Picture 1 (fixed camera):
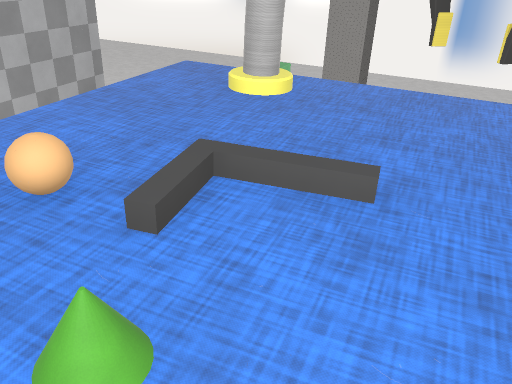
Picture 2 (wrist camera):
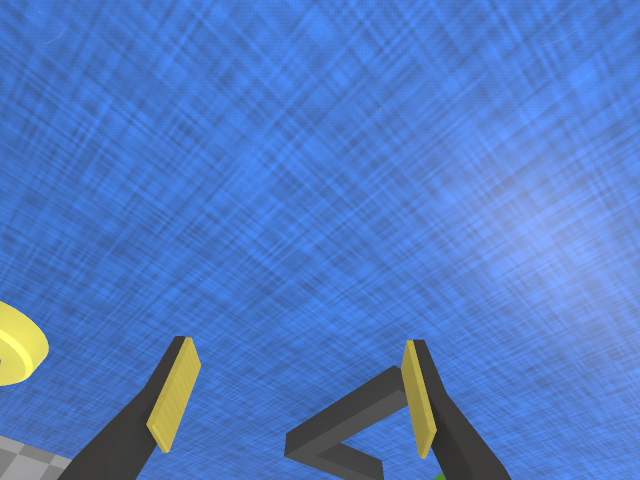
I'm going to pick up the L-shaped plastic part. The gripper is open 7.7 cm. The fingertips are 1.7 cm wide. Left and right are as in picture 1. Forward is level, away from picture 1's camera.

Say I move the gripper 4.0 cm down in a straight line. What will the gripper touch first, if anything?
Nothing
